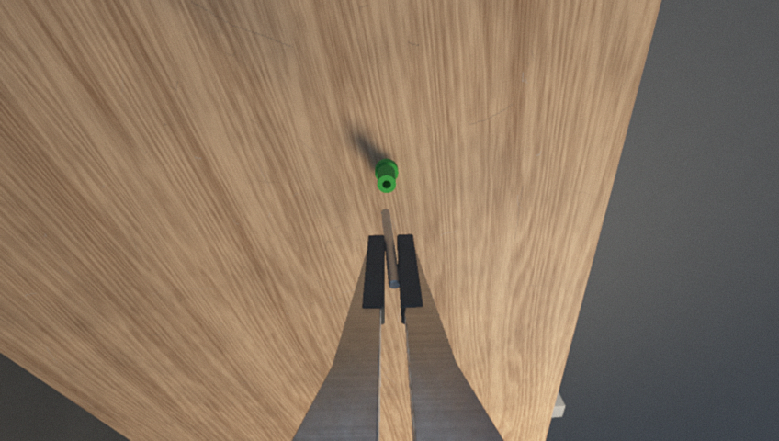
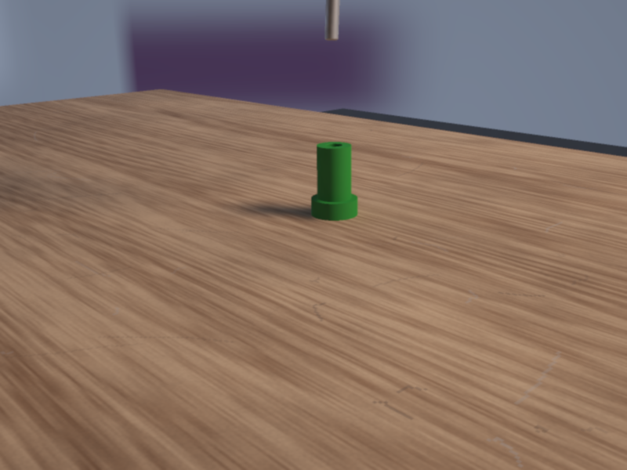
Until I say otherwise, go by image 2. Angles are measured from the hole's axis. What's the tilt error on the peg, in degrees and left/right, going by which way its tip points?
3° left
